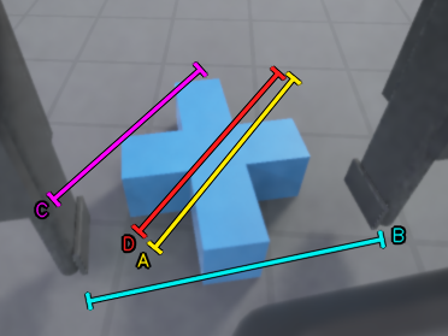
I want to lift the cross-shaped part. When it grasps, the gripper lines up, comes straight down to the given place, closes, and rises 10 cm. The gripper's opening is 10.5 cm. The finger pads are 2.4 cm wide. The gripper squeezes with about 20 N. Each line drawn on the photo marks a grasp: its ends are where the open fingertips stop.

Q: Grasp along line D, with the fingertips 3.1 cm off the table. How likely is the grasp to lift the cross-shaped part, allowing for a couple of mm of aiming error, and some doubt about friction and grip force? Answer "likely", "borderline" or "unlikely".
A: unlikely
